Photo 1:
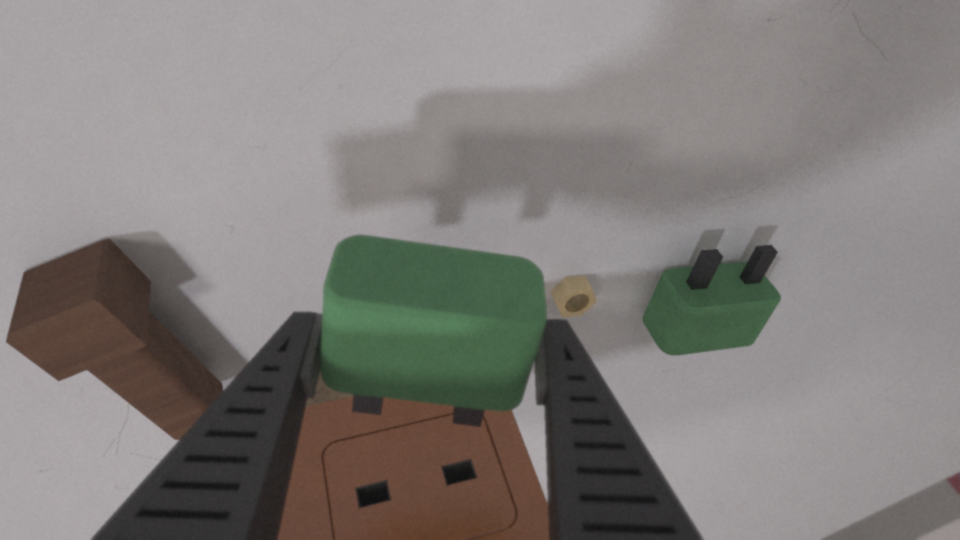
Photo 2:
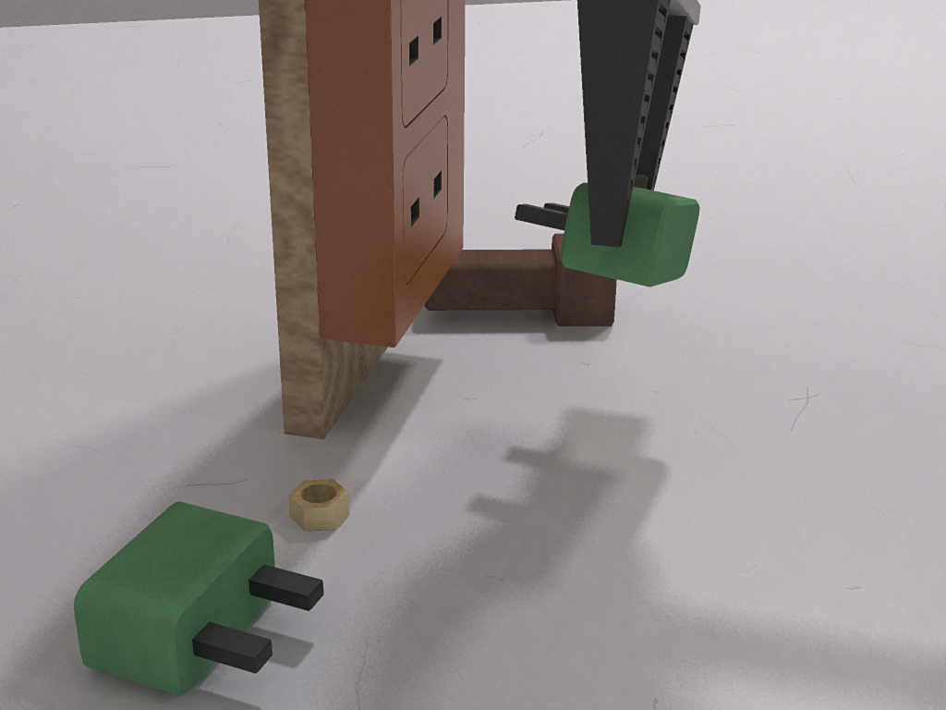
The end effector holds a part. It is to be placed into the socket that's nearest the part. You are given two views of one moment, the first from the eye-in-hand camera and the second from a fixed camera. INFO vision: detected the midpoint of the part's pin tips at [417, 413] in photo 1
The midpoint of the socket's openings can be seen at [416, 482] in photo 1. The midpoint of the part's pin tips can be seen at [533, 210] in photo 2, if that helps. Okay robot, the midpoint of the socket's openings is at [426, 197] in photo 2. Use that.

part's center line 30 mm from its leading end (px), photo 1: [433, 314]
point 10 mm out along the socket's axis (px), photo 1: [414, 461]
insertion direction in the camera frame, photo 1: [-0.01, 0.72, 0.70]
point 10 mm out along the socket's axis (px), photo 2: [462, 201]
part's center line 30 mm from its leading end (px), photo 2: [641, 234]
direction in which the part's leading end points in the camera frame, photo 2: [-0.91, -0.24, 0.33]
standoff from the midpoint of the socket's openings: 29.6 mm
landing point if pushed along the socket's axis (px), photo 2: [425, 199]
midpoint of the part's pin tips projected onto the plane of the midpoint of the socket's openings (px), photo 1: [423, 481]
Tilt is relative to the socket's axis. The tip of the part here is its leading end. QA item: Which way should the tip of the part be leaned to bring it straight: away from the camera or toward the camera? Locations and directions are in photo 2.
The tip should be leaned 8° toward the camera.
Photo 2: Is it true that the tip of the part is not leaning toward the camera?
Yes
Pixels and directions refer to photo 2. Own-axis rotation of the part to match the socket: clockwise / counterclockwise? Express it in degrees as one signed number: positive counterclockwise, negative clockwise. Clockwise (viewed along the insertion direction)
+18
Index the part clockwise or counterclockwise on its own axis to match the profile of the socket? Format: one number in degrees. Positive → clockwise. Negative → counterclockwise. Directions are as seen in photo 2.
-18
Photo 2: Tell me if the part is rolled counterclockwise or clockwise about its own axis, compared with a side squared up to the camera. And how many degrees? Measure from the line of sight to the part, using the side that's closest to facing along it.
counterclockwise, 5 degrees
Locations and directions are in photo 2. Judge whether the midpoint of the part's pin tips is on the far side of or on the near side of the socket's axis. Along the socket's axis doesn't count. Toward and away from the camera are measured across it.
near side
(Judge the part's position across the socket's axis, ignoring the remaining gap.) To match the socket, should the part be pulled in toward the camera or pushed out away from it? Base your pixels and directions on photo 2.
Pushed out
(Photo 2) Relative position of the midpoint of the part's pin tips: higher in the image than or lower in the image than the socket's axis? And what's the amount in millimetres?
lower, 0.6 mm
